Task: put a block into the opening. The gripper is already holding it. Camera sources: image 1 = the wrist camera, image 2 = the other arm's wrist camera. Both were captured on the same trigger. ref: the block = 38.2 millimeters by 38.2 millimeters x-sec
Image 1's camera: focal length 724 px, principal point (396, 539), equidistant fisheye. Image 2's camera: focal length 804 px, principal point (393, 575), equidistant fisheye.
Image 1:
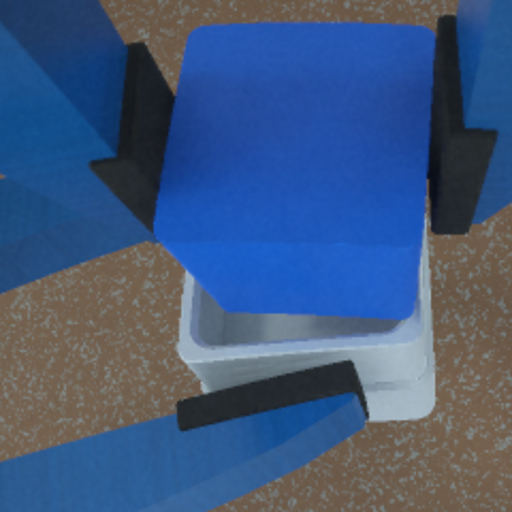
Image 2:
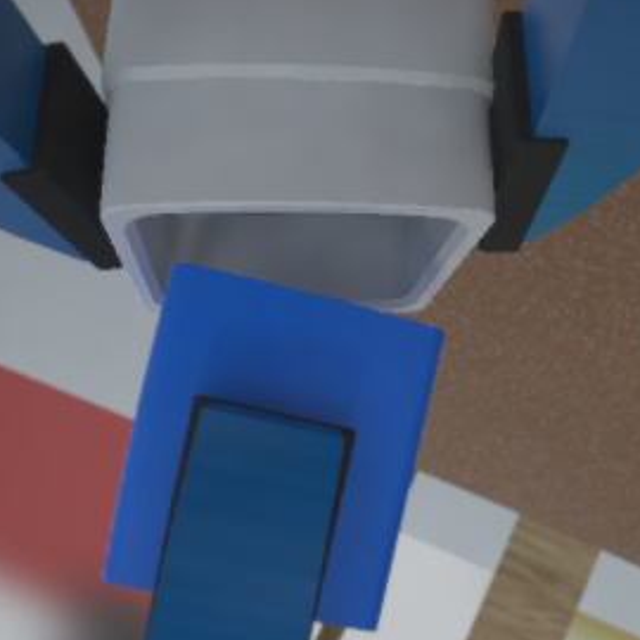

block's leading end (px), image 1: (323, 224)
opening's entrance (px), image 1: (298, 246)
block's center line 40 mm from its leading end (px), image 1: (298, 130)
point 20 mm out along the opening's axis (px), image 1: (277, 189)
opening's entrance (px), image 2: (291, 268)
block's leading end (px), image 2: (294, 317)
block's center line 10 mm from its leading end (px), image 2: (279, 379)
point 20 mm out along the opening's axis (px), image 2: (291, 399)
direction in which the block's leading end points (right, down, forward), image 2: [0.22, -0.97, -0.09]
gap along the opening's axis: 6.0 mm
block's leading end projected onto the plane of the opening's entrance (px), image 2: (294, 280)
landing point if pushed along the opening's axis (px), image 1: (327, 240)
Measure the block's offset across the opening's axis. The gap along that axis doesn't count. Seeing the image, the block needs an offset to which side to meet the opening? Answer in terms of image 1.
The left
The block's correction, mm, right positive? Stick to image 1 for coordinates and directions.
-6.1 mm
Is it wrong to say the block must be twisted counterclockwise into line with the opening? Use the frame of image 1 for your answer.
No
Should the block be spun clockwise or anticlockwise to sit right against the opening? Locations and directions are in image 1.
anticlockwise
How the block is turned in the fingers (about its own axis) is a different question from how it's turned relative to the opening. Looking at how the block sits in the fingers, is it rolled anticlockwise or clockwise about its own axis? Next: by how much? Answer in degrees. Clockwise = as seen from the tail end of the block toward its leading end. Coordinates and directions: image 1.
clockwise, 6°
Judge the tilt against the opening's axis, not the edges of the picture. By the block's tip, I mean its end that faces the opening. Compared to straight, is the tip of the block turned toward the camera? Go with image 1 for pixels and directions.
No
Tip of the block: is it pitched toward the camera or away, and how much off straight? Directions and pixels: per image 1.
Away, 14°
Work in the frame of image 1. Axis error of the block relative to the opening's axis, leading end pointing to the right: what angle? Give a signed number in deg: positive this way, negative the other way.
0
